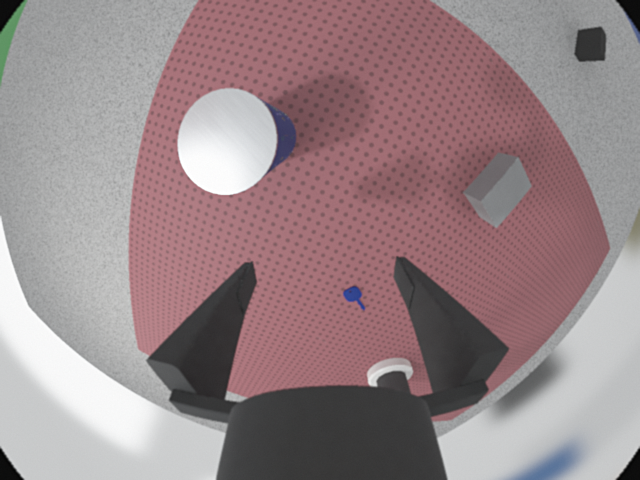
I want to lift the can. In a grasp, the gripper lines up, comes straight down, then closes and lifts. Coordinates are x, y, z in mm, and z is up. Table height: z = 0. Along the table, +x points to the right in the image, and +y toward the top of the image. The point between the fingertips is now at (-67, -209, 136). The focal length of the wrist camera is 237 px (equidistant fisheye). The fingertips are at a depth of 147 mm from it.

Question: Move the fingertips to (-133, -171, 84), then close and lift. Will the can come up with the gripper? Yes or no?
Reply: No

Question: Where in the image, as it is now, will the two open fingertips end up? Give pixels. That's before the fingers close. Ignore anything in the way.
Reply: (192, 197) and (295, 188)

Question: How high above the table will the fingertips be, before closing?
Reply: 84 mm

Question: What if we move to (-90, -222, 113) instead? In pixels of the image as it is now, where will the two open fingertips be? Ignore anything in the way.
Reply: (236, 268) and (353, 265)

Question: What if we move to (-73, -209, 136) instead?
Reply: (245, 271) and (384, 267)

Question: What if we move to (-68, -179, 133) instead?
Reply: (247, 226) and (397, 221)

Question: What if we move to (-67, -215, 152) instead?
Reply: (251, 295) and (399, 290)
